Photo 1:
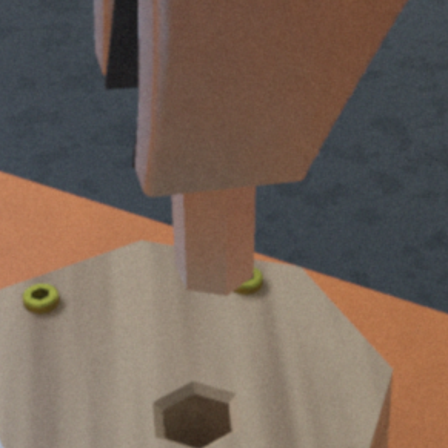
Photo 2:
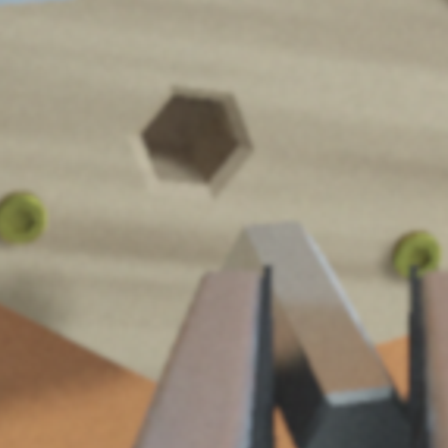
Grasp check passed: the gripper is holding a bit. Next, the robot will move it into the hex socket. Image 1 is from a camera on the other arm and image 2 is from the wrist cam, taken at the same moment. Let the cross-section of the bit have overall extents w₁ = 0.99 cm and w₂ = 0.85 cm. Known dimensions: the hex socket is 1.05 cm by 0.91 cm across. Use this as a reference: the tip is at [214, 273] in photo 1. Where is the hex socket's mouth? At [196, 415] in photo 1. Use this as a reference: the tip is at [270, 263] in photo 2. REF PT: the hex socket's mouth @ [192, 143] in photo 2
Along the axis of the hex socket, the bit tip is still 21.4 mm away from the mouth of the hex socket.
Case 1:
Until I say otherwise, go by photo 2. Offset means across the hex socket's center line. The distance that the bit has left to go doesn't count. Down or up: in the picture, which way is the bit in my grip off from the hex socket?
down

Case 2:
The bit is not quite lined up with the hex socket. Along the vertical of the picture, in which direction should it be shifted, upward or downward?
Upward

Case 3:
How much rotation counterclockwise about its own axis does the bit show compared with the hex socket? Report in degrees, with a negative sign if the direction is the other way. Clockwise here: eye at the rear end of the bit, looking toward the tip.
13

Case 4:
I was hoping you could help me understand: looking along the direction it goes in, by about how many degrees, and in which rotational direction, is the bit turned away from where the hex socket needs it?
13° counterclockwise

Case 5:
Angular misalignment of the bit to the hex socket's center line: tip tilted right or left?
Right

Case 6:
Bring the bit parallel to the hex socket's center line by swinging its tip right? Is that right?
No

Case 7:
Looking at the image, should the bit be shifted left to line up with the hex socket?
Yes

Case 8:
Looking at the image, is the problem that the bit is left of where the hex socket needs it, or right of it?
It's right of it.

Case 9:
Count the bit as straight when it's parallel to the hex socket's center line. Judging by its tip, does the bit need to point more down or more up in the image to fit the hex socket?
down

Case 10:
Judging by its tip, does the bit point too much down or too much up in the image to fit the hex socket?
up
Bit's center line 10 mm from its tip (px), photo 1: [213, 209]
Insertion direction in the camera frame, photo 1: [-0.02, 0.67, 0.74]
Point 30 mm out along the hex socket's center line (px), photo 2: [263, 252]
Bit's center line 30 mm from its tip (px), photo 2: [353, 428]
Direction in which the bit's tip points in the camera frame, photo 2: [-0.24, -0.29, 0.92]
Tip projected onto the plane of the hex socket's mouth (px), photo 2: [219, 186]
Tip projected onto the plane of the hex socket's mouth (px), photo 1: [224, 393]

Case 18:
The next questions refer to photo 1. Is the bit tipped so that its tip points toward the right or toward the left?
Its tip points toward the left.

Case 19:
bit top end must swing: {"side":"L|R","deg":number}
{"side":"L","deg":3}
